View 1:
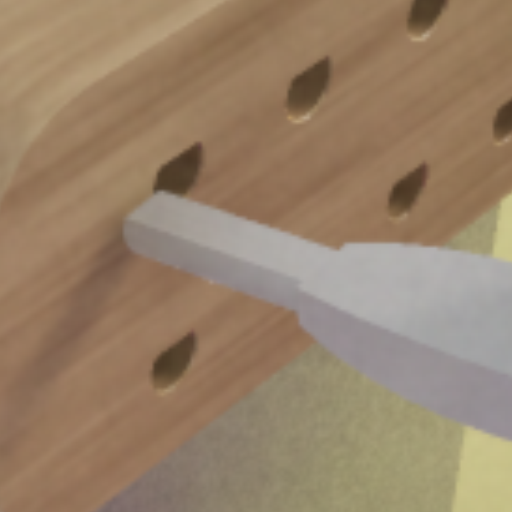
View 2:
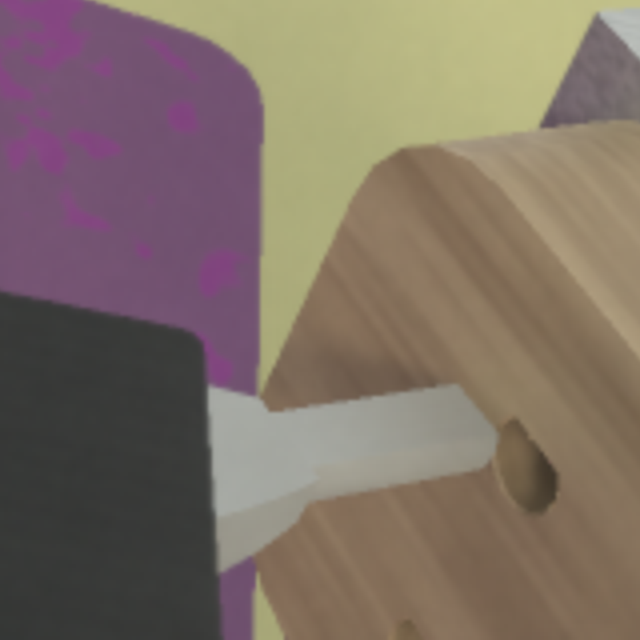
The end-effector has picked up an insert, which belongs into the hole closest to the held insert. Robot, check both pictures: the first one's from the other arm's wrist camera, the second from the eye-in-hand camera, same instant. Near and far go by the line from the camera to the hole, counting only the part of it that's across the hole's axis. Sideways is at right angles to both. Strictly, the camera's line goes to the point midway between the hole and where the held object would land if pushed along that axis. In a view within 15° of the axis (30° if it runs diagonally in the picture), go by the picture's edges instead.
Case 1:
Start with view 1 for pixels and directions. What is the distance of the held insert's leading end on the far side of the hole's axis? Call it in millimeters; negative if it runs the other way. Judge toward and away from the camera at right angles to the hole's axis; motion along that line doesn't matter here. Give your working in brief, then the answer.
View 1: tip at [144, 219], hole at [179, 174]
View 2: tip at [469, 426], hole at [524, 465]
Let g be the gap along the axis, d the offset away from view 1's camera, and s the offset downward in view 1
s ≈ 3.5 mm
In view 1 it looks -0.8 mm out along the axis: 0.85 g + 0.53 d - 0.01 s = -0.8
In view 2 it looks -2.5 mm across the axis (down is positive): 0.99 d - 0.16 s = -2.5
Solving: g = 0.3 mm, d = -2.0 mm
Answer: -2.0

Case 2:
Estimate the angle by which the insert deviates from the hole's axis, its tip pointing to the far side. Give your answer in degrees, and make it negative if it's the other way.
+3

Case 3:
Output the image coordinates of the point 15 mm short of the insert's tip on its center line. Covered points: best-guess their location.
[335, 287]

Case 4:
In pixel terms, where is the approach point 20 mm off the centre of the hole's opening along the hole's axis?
[431, 298]

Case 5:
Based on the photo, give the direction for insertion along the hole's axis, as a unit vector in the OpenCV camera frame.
[-0.71, -0.49, 0.50]

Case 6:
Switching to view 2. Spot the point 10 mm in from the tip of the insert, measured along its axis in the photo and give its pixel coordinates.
[336, 449]

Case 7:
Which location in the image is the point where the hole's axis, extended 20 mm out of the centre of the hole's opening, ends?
[218, 539]

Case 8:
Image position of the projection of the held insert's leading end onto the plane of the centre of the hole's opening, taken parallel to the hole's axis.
[473, 424]

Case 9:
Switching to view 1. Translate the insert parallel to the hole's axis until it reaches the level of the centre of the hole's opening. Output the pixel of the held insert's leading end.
[140, 217]
